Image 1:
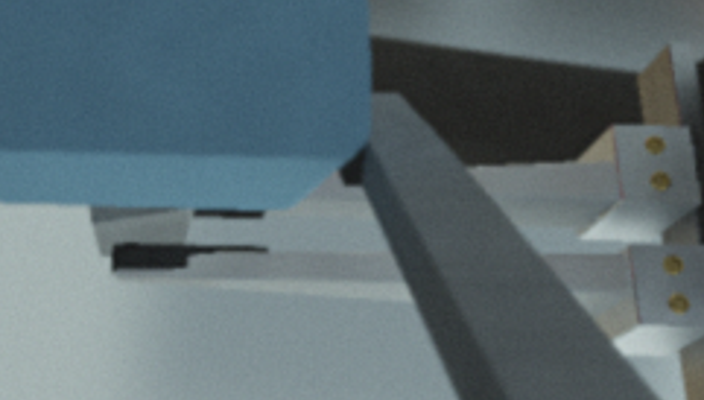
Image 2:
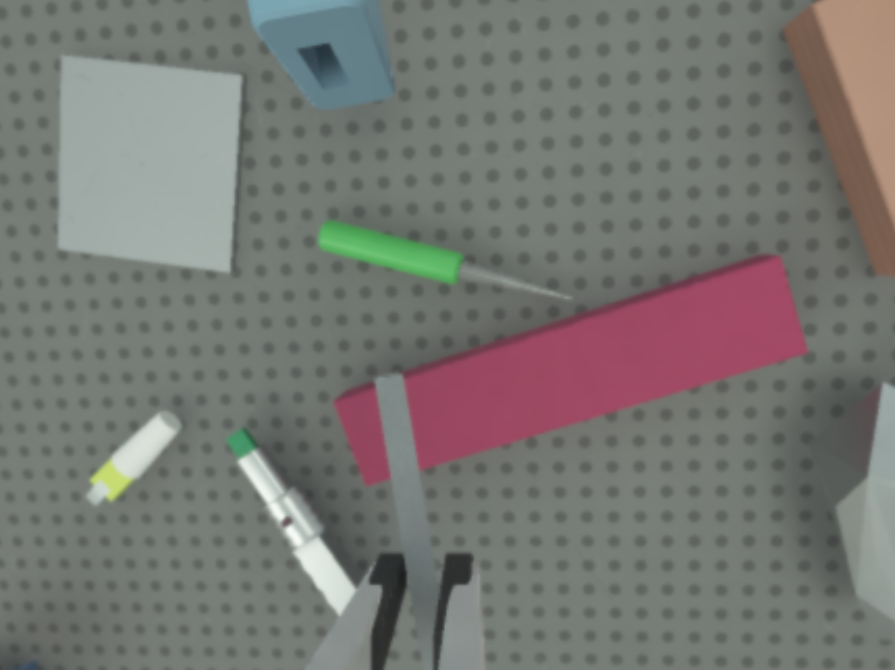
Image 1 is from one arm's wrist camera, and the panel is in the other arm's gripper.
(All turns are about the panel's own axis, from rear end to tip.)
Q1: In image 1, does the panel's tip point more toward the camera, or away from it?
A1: toward

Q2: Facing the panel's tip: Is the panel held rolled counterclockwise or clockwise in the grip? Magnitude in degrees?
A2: counterclockwise, 10°

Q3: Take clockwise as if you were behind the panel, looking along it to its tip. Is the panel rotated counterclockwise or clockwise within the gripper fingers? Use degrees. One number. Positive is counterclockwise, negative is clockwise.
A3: -10

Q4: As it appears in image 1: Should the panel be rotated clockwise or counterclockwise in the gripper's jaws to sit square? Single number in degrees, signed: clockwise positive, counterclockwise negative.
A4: 10
